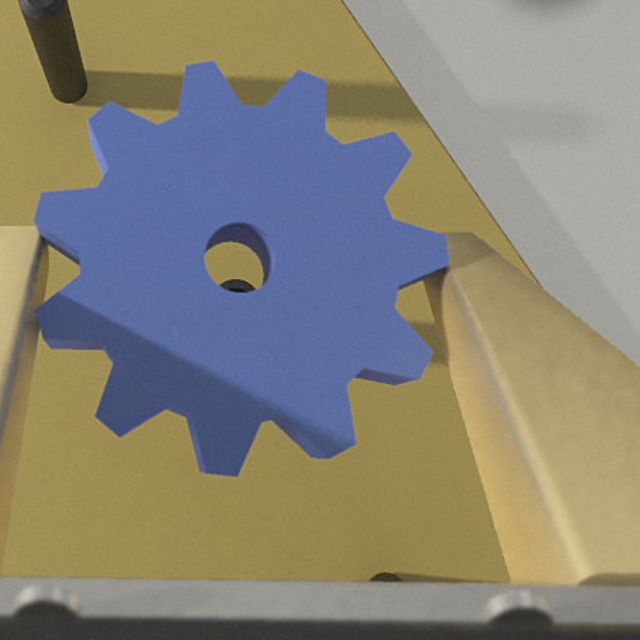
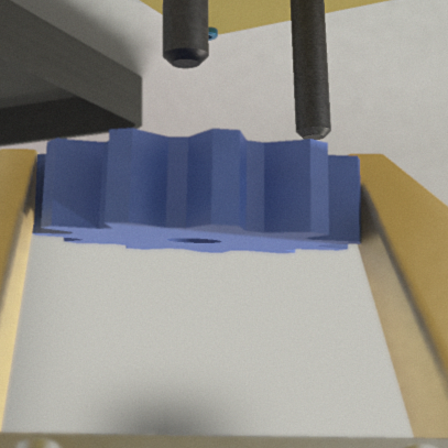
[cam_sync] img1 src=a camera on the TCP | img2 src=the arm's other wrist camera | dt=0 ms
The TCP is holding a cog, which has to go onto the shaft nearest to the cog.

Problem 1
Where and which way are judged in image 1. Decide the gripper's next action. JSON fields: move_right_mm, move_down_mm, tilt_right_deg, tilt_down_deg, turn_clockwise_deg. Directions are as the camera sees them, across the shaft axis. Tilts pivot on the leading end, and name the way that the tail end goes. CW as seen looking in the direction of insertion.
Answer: {"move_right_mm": 1.6, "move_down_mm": 2.5, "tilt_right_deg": -2, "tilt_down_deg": 3, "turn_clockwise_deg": 0}

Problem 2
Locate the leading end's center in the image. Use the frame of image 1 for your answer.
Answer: [230, 274]

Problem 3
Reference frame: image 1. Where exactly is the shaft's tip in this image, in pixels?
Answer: [236, 304]

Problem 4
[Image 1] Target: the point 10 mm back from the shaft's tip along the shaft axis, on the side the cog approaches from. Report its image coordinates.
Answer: [241, 297]

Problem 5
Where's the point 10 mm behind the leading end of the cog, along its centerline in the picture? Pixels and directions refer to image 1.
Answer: [238, 260]

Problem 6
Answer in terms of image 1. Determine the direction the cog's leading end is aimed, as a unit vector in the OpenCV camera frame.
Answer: [-0.03, 0.27, 0.96]

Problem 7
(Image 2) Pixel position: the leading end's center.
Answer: [196, 161]

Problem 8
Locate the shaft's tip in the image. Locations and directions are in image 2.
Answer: [185, 64]

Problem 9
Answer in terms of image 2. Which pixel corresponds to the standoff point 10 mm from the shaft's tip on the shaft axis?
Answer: [185, 126]

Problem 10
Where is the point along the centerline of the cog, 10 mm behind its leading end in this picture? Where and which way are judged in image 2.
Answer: [194, 227]

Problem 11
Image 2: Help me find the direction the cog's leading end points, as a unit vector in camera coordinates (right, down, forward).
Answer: [0.04, -0.97, 0.25]

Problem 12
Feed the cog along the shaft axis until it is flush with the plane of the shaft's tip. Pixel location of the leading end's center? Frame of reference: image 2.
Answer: [195, 69]

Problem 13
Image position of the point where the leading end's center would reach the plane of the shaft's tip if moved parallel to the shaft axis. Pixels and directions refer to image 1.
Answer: [224, 286]
